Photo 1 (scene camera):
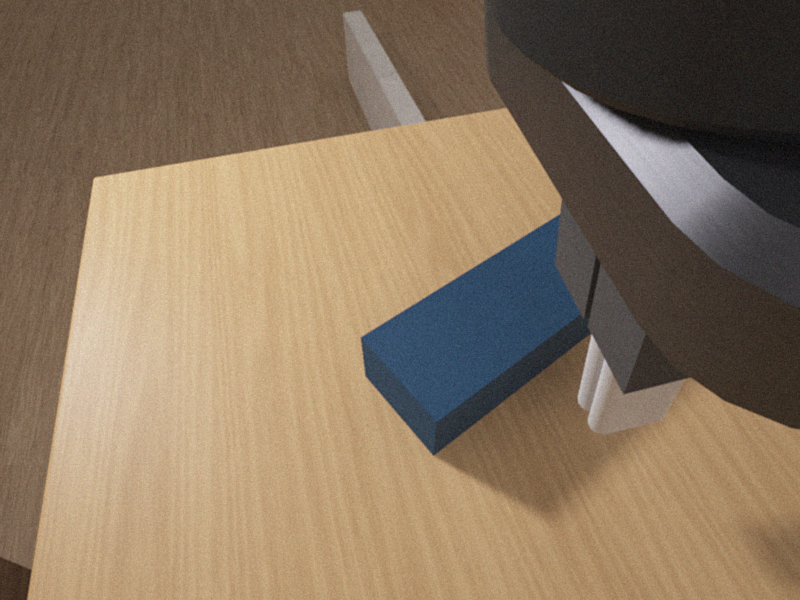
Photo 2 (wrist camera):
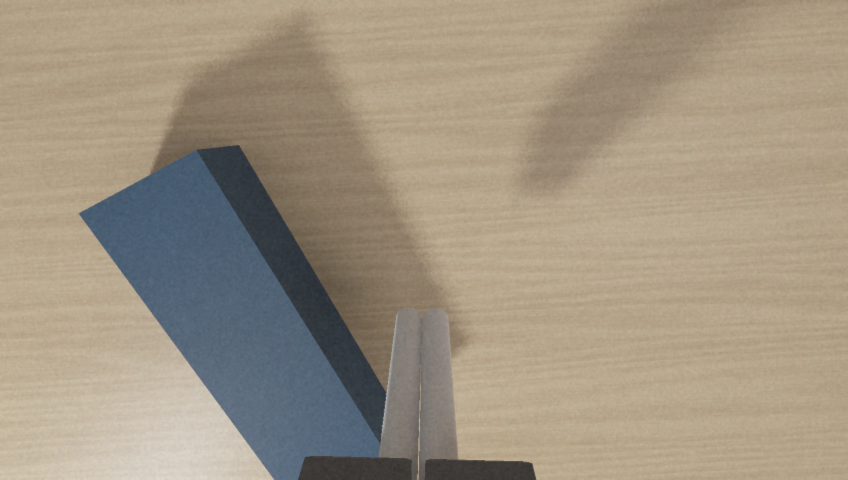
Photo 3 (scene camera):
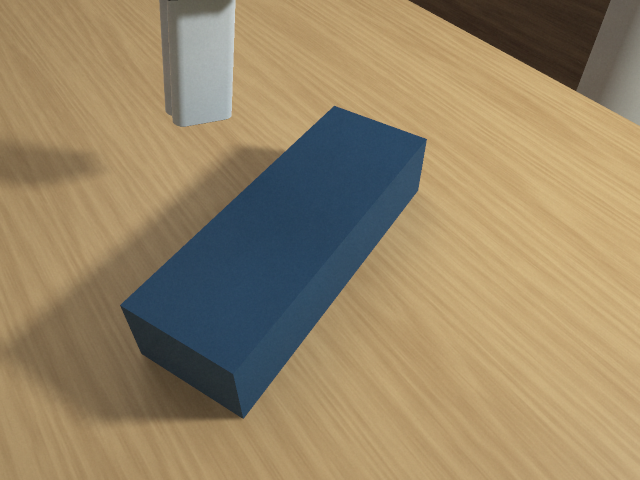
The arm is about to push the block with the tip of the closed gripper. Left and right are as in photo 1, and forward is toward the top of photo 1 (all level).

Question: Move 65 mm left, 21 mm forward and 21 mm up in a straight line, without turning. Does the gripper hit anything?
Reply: No
